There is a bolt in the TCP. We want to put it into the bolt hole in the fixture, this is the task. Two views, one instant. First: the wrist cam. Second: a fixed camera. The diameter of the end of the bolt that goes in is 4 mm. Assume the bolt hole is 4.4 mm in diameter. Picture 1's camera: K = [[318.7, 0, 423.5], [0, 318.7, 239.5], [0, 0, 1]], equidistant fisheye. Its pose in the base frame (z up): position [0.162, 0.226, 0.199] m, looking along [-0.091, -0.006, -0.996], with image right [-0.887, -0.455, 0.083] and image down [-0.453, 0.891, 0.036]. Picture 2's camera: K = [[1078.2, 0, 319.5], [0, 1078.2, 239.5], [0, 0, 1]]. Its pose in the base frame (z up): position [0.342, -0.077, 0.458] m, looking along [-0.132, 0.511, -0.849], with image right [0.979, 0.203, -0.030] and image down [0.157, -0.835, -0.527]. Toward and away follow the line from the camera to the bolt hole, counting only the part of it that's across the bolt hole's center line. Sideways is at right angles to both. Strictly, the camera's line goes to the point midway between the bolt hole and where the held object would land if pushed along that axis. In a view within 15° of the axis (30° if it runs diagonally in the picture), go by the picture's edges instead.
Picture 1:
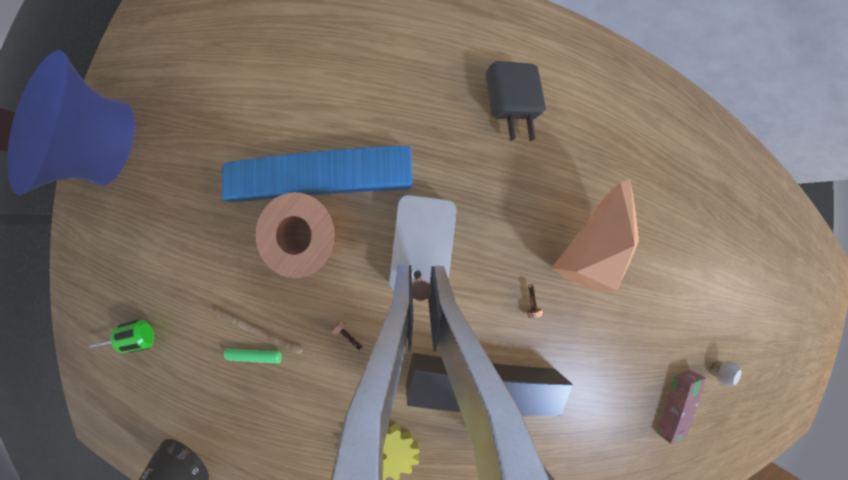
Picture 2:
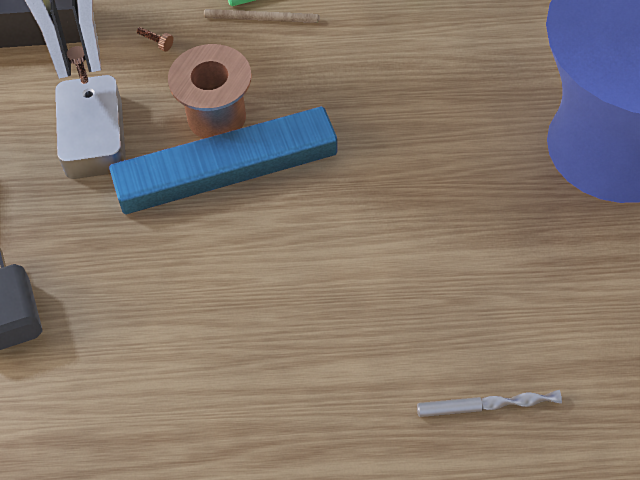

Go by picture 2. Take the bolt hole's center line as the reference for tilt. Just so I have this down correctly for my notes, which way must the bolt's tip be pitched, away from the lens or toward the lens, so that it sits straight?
Away
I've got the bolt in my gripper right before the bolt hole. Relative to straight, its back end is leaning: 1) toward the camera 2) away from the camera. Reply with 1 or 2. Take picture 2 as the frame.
2
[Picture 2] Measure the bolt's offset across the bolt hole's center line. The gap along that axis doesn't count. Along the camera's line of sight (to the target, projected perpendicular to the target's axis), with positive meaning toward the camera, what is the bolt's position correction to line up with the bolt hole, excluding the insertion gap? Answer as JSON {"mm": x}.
{"mm": 1.6}
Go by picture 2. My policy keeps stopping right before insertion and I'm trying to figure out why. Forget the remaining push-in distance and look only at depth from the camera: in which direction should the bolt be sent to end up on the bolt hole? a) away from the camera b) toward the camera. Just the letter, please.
b
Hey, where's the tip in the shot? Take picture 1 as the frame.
(418,280)
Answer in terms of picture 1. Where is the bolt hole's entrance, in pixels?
(417,274)
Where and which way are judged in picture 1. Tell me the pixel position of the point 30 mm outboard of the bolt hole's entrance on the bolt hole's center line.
(421,285)
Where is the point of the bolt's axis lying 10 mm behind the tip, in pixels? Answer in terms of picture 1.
(419,285)
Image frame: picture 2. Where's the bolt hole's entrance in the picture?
(88,93)
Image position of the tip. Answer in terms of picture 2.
(84,81)
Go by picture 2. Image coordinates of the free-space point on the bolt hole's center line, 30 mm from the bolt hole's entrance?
(75,53)
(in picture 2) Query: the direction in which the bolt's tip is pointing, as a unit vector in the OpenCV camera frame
[0.05, 0.59, 0.80]
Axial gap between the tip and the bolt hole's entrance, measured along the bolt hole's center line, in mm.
7.4 mm
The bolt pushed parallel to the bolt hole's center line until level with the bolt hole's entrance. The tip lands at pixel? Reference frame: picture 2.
(88,90)
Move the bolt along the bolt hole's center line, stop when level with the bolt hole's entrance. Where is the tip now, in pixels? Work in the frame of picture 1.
(417,278)
